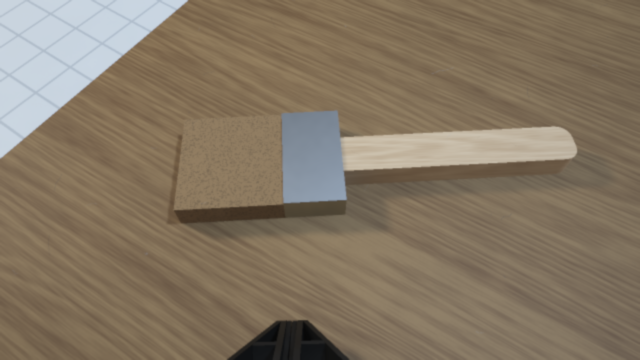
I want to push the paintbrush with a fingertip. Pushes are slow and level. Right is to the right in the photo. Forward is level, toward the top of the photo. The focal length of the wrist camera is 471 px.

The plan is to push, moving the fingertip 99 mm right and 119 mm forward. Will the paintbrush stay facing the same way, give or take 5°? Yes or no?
No

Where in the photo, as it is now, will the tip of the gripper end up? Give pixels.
(499, 88)
